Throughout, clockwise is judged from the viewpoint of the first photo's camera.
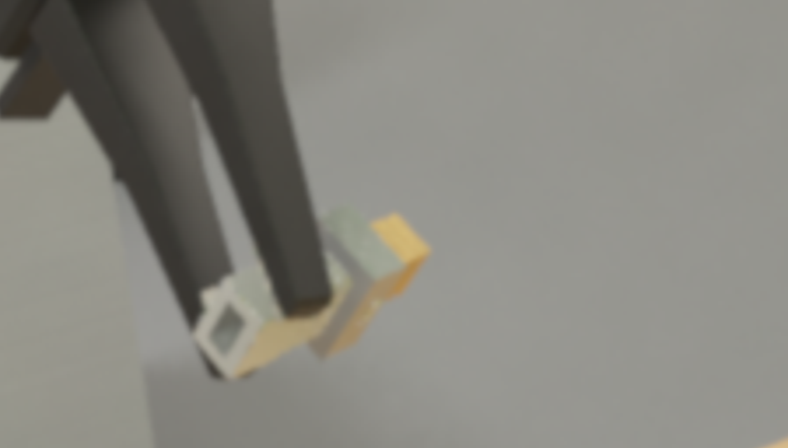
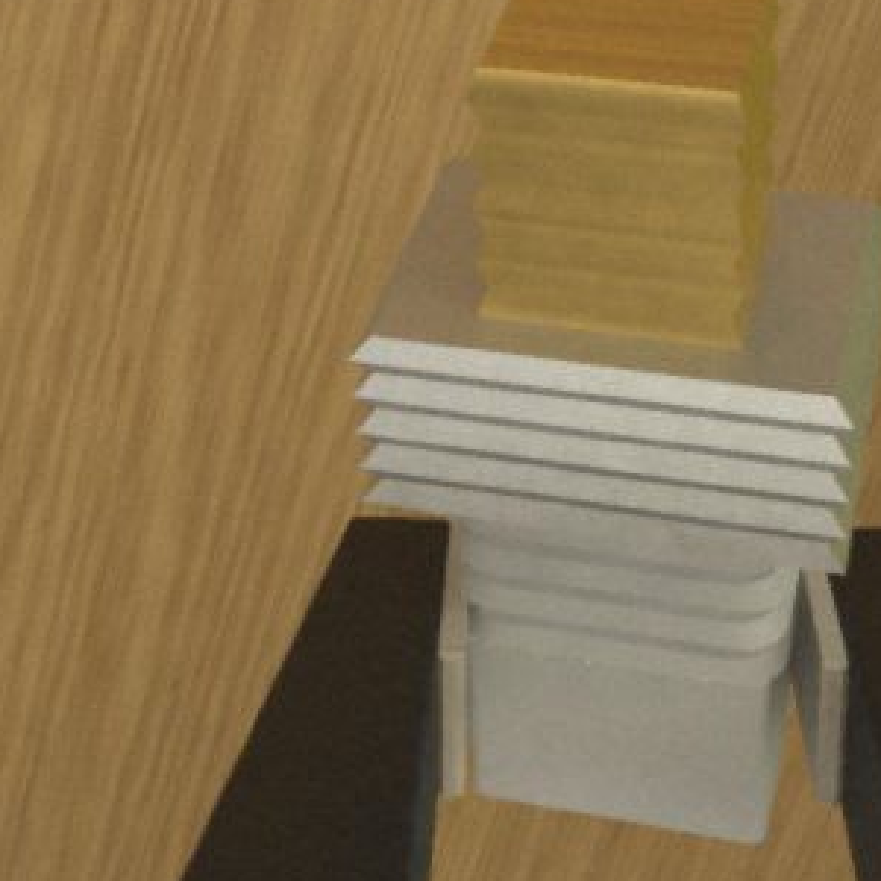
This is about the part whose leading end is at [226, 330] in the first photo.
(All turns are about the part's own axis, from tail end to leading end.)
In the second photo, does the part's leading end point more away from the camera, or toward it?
away
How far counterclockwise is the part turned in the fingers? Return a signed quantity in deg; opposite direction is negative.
13
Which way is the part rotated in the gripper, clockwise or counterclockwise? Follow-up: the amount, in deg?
13° counterclockwise
